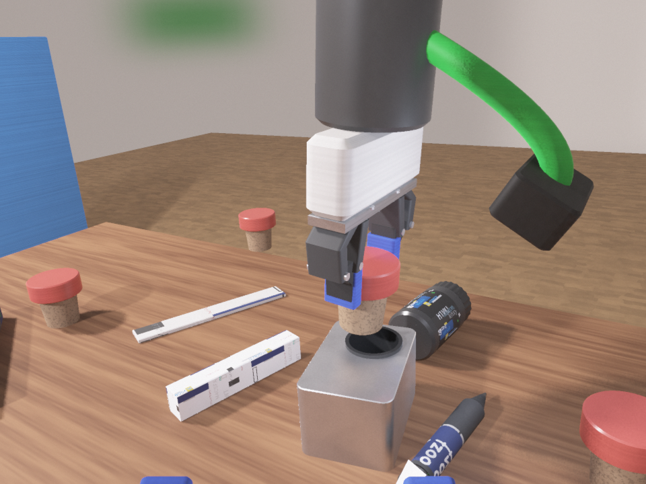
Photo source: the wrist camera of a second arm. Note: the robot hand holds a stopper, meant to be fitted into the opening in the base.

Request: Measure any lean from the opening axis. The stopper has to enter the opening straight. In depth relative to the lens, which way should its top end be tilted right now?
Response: Away from the lens
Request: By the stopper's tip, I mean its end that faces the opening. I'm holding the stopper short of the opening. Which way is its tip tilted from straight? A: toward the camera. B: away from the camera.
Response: B
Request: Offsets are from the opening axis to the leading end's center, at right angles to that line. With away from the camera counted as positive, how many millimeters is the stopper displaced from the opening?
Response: 4.5 mm
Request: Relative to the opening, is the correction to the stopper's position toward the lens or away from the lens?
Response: Toward the lens
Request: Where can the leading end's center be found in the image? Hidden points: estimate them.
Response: [360, 322]
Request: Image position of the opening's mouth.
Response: [373, 339]
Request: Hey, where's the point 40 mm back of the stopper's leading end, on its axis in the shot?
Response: [363, 267]
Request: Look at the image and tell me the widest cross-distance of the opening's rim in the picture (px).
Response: 50 px
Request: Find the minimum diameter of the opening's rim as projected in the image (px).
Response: 26 px
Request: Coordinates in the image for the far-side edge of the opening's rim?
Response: [373, 327]
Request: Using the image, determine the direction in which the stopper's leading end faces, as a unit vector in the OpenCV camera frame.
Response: [-0.01, 0.92, 0.39]
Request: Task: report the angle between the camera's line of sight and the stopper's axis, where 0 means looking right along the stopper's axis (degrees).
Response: 57.5 degrees
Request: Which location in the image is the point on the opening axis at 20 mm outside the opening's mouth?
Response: [373, 312]
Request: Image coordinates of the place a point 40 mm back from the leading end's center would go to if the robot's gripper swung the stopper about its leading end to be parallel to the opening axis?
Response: [359, 265]
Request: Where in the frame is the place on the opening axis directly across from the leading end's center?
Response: [373, 326]
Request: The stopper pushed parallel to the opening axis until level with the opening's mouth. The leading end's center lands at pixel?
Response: [361, 336]
